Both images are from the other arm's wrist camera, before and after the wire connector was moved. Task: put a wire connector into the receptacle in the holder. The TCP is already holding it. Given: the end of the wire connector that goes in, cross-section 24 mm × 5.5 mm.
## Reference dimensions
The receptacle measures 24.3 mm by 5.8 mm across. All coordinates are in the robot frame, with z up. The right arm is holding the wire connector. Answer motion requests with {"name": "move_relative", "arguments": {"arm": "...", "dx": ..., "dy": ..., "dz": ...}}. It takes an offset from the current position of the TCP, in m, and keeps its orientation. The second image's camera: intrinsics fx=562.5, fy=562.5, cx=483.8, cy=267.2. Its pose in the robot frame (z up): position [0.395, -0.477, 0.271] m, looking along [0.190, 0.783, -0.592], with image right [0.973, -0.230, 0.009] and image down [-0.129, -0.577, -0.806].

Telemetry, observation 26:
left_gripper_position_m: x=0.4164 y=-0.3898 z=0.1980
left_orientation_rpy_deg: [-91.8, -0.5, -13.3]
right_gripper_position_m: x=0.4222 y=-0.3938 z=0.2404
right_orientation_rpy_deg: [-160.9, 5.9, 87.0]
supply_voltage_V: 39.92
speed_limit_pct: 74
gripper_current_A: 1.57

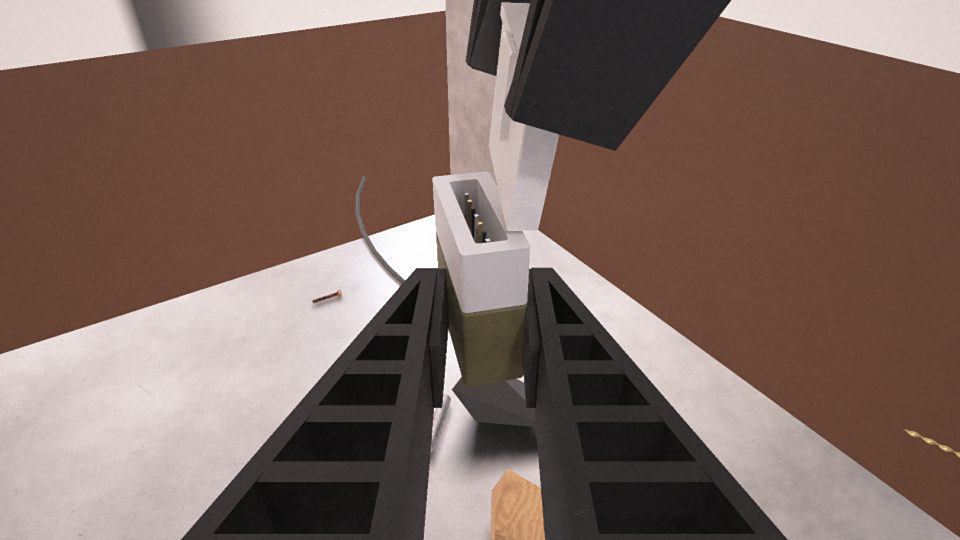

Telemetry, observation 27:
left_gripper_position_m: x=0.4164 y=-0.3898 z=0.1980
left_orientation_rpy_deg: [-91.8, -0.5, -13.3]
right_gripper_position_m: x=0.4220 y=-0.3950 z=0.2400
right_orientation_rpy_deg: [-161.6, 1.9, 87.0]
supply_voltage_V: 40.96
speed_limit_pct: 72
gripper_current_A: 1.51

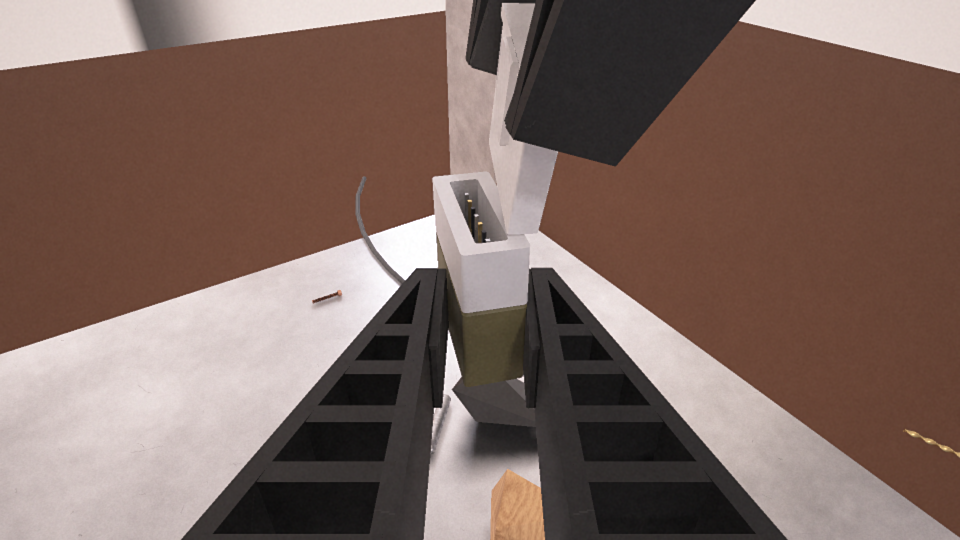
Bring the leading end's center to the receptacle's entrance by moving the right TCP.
{"name": "move_relative", "arguments": {"arm": "right", "dx": -0.0066, "dy": 0.0001, "dz": -0.0041}}
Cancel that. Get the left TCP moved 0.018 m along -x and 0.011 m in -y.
{"name": "move_relative", "arguments": {"arm": "left", "dx": -0.0180, "dy": -0.0110, "dz": 0.0000}}
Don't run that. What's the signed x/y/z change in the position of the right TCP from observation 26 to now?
x=-0.0002 y=-0.0012 z=-0.0004
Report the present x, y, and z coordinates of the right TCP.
x=0.4220 y=-0.3950 z=0.2400
